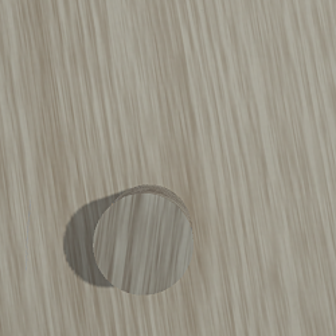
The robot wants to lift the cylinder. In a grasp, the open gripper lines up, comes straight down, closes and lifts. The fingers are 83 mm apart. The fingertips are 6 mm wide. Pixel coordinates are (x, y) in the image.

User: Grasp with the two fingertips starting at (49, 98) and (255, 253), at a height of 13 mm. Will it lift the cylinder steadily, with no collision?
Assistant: No.
